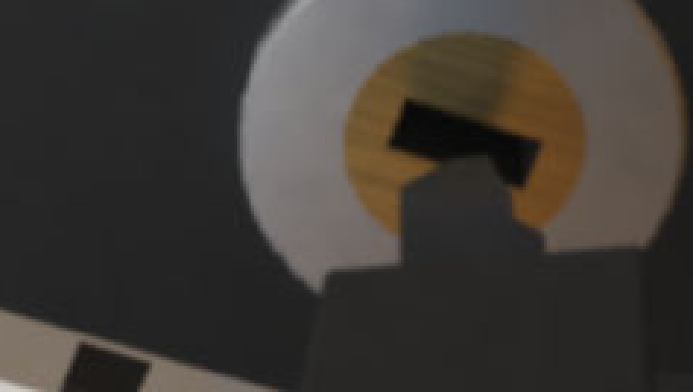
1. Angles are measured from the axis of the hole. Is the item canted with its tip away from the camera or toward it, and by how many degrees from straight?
Tip away from the camera, 4.9°
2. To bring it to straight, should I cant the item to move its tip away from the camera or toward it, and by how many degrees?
Tip toward the camera, 4.9°
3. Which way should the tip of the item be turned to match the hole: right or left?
Right
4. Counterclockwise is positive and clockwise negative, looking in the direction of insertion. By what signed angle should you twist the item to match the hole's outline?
-25.1°
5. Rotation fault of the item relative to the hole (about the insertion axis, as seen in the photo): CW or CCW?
CCW
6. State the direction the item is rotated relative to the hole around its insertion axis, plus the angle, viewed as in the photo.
counterclockwise, 25.1°
